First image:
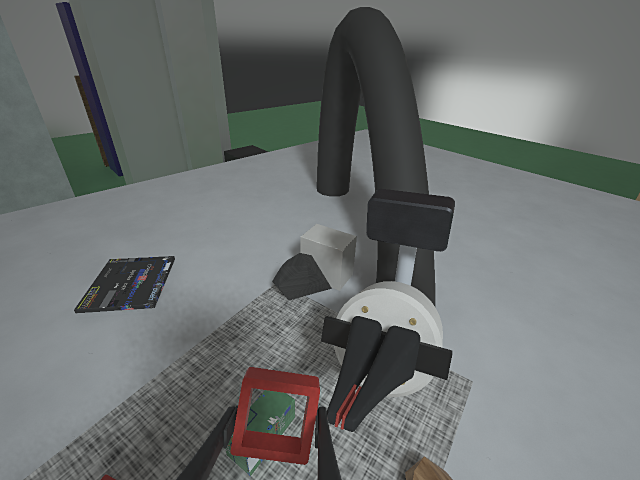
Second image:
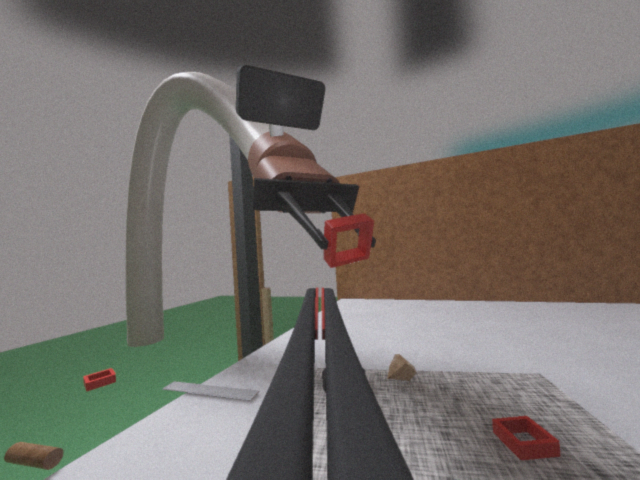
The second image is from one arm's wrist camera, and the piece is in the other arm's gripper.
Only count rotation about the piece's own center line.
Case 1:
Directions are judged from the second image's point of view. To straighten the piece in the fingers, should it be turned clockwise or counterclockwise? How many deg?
Clockwise, 10°
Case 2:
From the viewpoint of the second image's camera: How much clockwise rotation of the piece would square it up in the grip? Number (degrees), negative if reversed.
10
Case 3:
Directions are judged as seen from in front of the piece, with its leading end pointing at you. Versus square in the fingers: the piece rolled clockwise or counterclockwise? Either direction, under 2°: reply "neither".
Counterclockwise
